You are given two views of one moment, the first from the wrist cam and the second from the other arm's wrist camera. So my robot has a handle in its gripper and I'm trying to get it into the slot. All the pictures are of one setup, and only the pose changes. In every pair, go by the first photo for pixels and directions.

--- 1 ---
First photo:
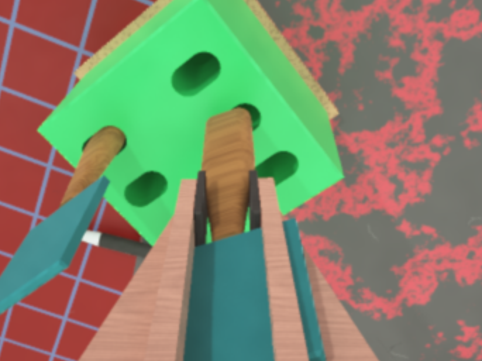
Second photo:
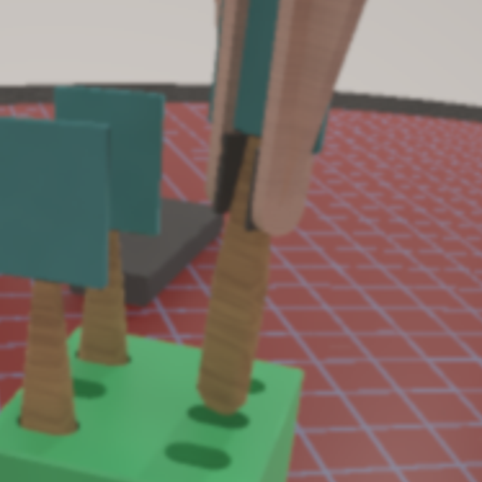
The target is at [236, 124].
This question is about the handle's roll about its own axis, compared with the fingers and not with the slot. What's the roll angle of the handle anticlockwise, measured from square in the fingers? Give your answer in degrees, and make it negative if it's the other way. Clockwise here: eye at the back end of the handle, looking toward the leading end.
18
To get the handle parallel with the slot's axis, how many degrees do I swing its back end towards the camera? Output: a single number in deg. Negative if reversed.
-2
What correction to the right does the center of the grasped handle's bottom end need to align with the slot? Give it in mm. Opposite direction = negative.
3
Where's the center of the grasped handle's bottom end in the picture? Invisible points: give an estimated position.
[228, 119]
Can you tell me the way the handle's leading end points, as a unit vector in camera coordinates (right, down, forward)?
[0.01, -0.46, 0.89]

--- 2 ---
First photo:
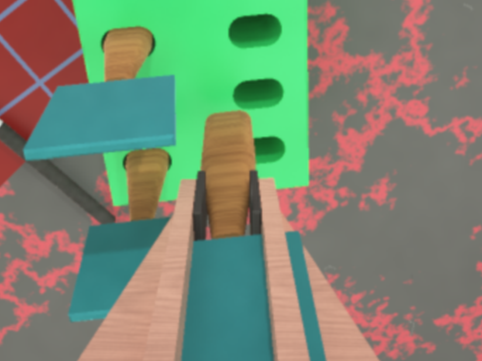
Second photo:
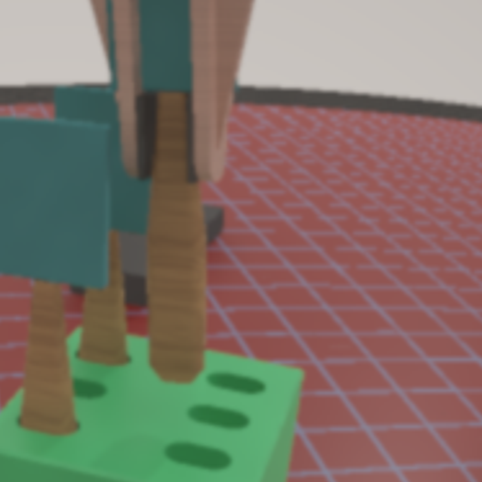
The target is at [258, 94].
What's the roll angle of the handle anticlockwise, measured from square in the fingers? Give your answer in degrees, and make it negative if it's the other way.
6
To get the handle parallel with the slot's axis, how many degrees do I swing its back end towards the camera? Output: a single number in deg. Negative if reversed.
-3
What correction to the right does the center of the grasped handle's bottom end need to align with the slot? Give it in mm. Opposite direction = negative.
12
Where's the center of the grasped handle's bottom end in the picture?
[228, 119]
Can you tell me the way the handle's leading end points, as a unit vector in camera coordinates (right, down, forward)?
[0.01, -0.46, 0.89]

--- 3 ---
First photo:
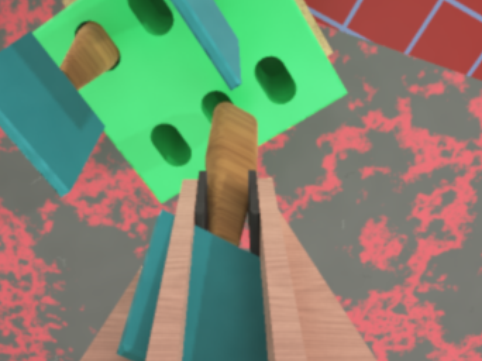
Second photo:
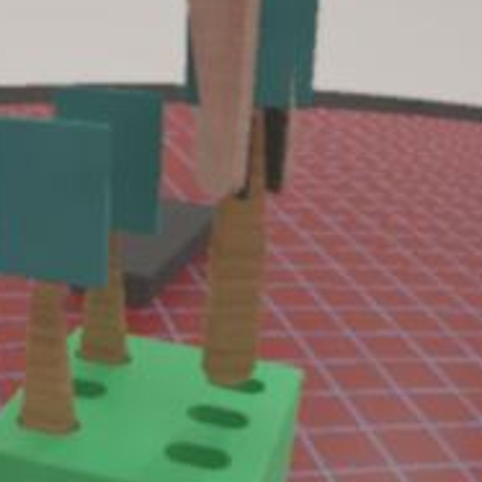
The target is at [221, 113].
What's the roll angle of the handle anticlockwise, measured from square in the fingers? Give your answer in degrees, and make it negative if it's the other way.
-30
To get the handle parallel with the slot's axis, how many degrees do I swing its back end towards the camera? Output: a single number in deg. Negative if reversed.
2
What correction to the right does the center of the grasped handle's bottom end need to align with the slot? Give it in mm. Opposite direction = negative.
-5
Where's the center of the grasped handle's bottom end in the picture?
[236, 114]
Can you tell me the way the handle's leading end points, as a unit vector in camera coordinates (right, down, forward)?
[0.05, -0.48, 0.88]
